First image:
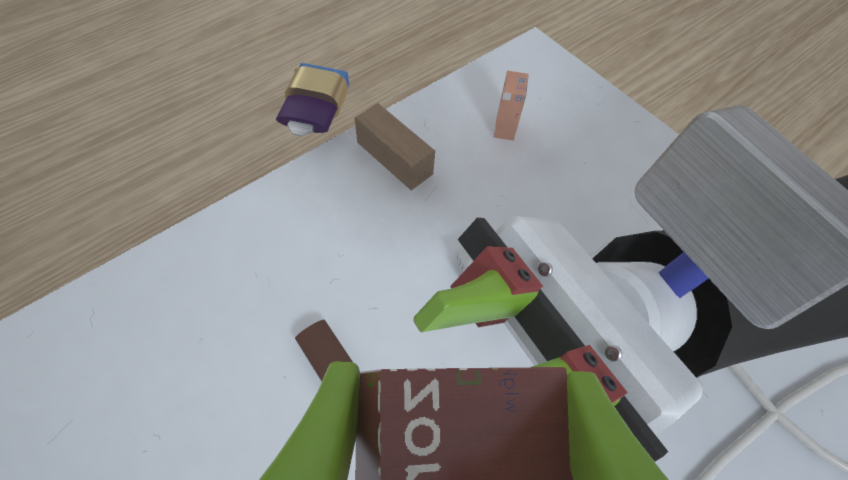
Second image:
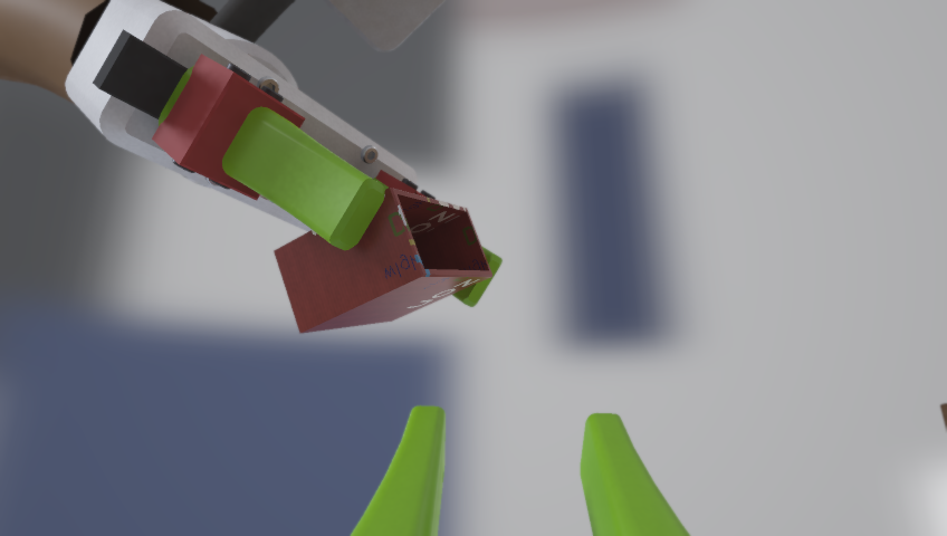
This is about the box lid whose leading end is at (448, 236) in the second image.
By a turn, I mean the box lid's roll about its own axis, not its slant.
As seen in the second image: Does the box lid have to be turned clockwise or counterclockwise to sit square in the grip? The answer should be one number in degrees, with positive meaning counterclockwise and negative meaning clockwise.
-19
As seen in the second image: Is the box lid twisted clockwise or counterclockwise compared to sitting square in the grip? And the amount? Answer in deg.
19° counterclockwise
